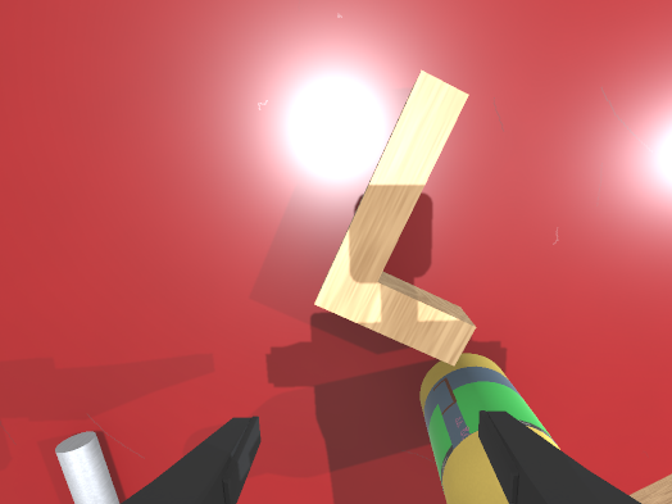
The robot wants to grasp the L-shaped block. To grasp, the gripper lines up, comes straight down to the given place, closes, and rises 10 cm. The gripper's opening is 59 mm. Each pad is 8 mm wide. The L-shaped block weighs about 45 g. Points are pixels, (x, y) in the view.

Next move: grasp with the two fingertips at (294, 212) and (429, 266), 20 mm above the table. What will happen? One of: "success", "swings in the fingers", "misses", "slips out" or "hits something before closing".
success
